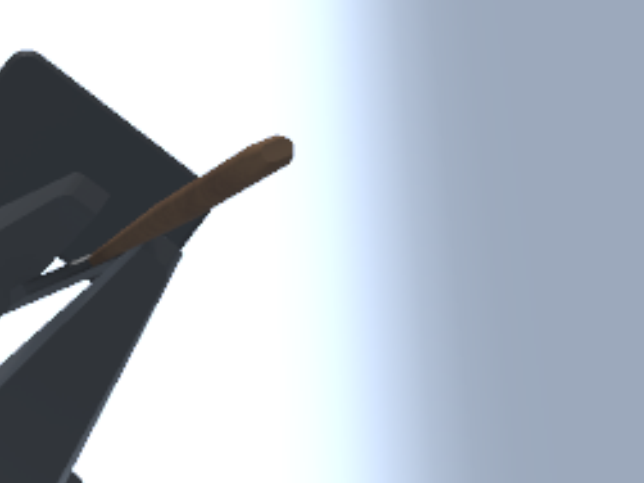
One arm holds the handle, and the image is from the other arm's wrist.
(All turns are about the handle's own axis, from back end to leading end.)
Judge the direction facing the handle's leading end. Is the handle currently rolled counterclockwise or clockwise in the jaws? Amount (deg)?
Clockwise, 29.8°
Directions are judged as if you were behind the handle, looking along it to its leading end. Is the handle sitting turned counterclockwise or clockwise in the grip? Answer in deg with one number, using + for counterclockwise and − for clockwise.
29.8
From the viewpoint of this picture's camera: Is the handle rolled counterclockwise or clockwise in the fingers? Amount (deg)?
Clockwise, 29.8°
